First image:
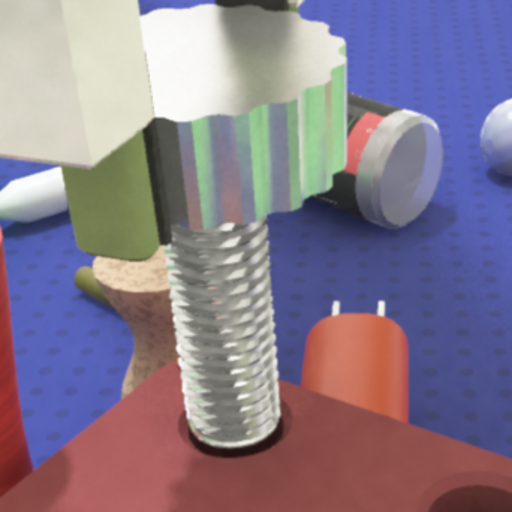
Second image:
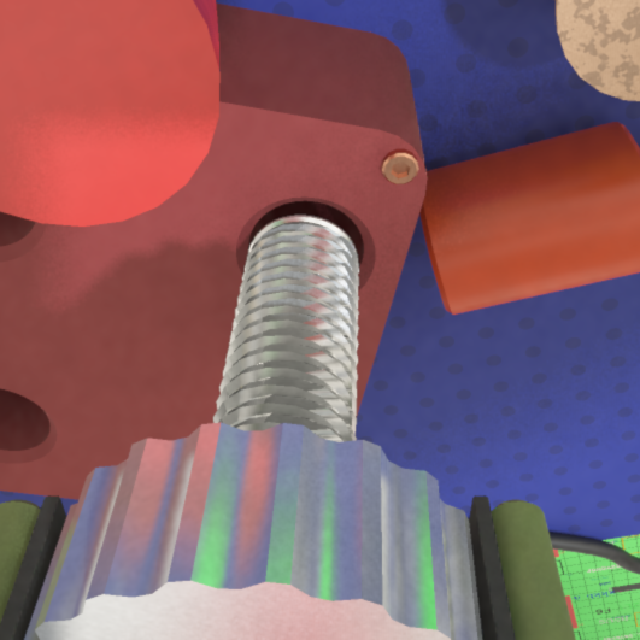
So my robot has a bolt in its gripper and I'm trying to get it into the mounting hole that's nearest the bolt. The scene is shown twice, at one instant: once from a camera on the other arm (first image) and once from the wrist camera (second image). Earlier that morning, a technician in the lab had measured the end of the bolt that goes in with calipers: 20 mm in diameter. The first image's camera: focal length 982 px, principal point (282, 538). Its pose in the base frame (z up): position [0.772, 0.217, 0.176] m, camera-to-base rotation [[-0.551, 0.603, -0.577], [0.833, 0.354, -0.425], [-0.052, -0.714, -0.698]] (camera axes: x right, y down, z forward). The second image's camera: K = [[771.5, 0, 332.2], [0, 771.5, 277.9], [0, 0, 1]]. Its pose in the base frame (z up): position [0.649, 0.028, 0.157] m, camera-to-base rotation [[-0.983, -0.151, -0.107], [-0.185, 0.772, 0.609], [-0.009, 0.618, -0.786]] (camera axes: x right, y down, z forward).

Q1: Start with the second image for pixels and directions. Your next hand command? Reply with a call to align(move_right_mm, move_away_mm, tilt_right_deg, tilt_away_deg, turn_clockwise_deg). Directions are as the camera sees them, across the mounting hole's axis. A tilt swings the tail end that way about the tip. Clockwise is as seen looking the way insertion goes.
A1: align(0.4, 0.0, 1, -1, 0)
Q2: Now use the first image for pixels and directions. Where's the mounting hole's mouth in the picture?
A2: (235, 421)
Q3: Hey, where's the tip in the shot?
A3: (234, 420)
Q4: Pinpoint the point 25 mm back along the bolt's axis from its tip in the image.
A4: (224, 321)
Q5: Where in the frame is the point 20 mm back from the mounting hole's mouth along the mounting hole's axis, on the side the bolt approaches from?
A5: (226, 341)
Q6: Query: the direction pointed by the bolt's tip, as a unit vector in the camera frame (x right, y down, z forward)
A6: [0.04, 0.69, 0.72]
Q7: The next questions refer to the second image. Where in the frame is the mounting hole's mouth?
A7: (305, 256)
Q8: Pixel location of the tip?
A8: (303, 258)
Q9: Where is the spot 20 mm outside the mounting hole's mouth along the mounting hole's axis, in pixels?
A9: (301, 332)
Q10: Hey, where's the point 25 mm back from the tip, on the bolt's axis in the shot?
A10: (292, 358)
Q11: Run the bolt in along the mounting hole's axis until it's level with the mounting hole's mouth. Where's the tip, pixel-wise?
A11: (303, 256)
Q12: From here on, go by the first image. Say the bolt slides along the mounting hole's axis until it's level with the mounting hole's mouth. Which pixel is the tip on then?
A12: (234, 422)
